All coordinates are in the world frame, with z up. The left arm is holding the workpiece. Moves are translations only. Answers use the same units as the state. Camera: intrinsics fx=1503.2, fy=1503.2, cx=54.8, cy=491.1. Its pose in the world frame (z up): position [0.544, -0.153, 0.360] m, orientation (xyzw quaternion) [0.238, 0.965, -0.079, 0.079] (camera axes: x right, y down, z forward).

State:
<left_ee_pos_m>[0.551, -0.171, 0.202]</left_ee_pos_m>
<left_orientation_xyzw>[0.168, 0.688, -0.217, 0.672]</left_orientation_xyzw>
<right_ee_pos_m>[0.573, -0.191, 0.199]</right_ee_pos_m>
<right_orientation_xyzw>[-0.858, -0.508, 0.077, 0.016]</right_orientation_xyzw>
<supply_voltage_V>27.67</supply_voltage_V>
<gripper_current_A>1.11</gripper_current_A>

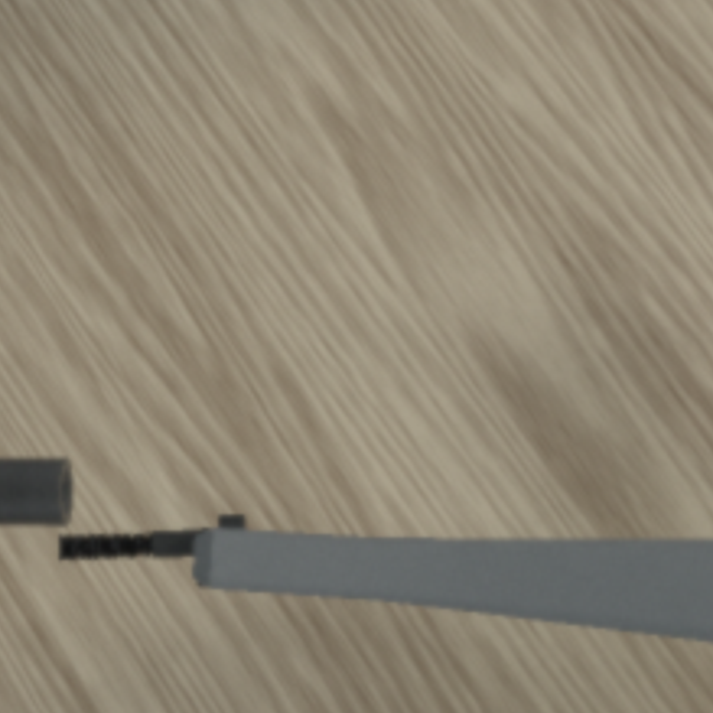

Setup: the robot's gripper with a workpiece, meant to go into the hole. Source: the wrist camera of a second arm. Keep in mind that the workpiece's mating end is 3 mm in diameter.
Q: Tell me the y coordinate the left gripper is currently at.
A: -0.171

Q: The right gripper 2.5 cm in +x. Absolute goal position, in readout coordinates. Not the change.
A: [0.598, -0.191, 0.199]
